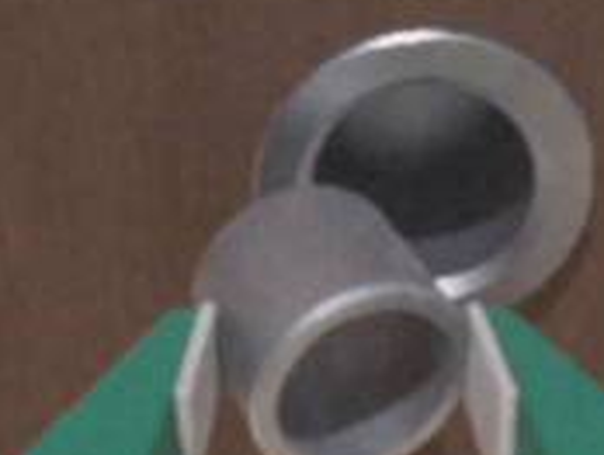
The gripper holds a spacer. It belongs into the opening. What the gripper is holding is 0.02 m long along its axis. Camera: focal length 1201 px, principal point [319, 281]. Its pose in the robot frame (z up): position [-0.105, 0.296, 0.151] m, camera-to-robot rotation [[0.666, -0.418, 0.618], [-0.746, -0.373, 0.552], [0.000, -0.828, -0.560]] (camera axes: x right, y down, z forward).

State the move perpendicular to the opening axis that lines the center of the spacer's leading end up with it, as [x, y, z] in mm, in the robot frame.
[9.5, -10.7, 5.2]
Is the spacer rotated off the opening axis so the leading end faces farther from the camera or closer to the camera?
Closer
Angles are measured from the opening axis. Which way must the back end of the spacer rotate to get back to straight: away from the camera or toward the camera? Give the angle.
Toward the camera, 2°
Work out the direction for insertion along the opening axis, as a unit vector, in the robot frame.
[0.75, 0.67, 0.00]
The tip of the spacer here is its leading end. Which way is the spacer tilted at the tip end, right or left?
Left
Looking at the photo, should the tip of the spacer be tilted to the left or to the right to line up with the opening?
To the right.
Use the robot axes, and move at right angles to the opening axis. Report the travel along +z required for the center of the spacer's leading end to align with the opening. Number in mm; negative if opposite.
5.2
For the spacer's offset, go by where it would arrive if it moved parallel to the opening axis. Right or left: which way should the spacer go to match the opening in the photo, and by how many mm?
Right, 14.6 mm
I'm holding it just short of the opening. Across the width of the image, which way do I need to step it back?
To the right.
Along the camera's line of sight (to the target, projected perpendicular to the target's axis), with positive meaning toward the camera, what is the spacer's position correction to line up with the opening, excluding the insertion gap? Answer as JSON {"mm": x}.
{"mm": 4.2}
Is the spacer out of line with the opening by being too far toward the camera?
No
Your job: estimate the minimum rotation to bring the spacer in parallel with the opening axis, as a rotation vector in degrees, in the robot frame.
[-1, 1, -21]
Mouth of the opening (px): [423, 195]
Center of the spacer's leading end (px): [295, 280]
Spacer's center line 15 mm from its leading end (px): [348, 361]
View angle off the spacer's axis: 40 degrees
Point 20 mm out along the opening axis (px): [438, 297]
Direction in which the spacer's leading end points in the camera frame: [-0.36, -0.53, 0.76]
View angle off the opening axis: 30 degrees
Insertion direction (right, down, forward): [0.00, -0.56, 0.83]
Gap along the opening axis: 9.5 mm
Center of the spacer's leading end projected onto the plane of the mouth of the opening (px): [297, 234]
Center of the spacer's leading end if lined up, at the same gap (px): [430, 240]
